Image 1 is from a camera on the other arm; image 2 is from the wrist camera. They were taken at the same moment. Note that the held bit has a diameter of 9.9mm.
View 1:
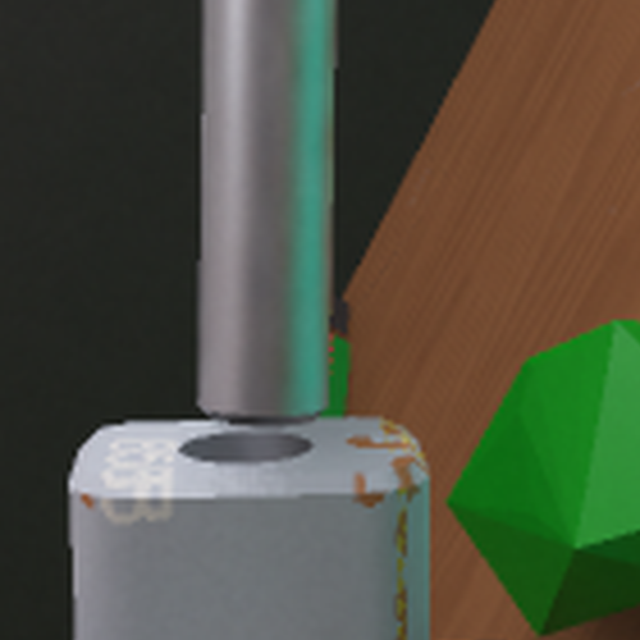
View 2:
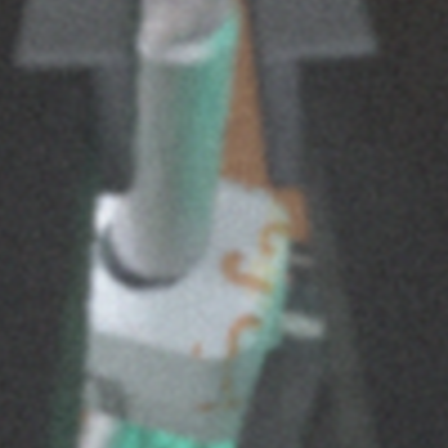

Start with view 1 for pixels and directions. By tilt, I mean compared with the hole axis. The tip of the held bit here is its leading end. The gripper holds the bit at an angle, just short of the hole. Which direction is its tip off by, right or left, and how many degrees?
Left, 2 degrees

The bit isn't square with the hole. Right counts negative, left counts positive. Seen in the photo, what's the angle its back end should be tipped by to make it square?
2°

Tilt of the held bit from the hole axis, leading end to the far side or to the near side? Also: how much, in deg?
Near side, 3°

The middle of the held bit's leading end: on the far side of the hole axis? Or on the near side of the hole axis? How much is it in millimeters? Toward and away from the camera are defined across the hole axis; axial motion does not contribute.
Far side, 0.6 mm

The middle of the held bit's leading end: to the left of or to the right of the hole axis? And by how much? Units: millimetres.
Right, 1.4 mm

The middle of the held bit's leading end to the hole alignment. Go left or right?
Left
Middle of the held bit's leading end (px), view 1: (262, 417)
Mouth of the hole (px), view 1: (245, 447)
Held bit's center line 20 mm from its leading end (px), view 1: (267, 155)
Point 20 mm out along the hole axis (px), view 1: (238, 185)
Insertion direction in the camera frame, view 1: [0.03, 1.00, 0.08]
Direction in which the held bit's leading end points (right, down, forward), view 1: [-0.02, 1.00, 0.02]
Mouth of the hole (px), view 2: (147, 248)
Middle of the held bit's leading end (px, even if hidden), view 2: (161, 238)
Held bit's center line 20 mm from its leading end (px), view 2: (167, 155)
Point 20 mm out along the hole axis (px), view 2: (139, 174)
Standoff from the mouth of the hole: 2.1 mm
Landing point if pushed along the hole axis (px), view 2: (161, 246)
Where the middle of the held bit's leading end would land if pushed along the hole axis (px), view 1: (263, 444)

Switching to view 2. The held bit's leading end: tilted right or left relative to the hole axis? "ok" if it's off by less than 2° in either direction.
Left

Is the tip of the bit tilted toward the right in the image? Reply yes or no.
no

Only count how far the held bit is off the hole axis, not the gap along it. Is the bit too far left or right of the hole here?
right

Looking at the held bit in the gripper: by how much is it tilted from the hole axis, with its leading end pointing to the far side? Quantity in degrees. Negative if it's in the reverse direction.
-2

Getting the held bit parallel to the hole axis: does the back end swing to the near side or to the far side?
Near side
